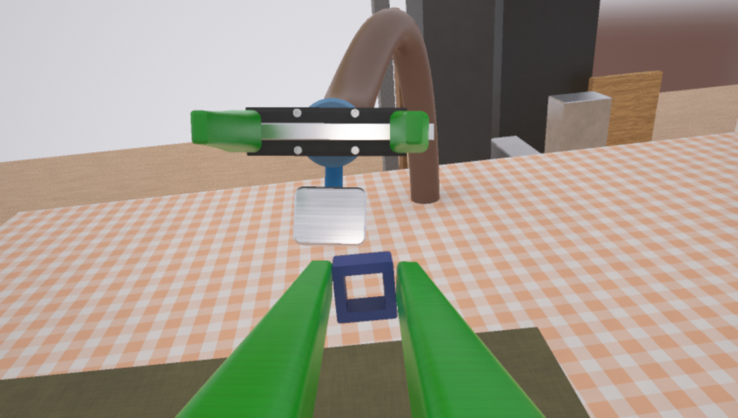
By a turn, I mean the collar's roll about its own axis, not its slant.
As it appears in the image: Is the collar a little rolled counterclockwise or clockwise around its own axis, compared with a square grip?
Counterclockwise
